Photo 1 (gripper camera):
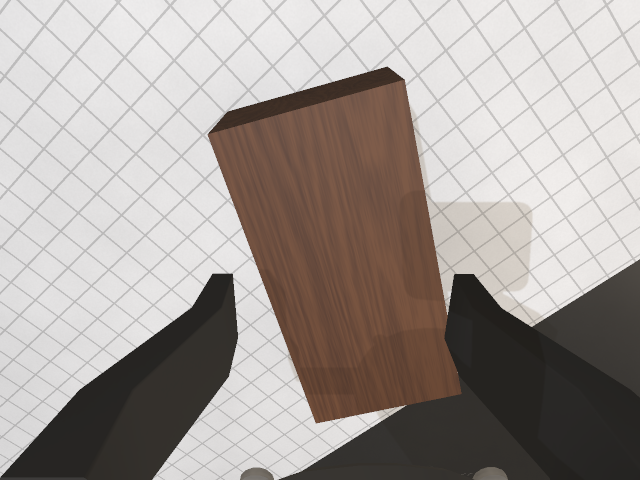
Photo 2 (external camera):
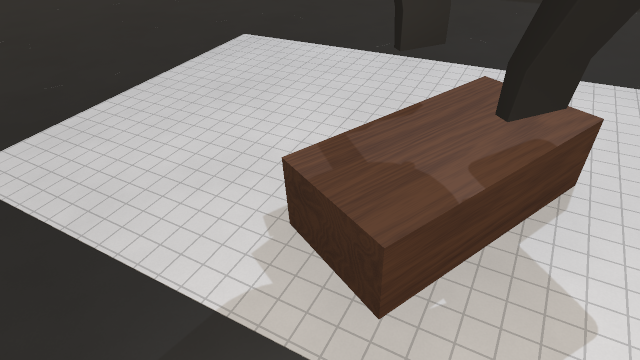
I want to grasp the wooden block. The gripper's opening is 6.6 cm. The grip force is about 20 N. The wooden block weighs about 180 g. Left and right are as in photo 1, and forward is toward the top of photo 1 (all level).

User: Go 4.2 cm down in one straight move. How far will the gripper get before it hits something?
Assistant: About 2.6 cm
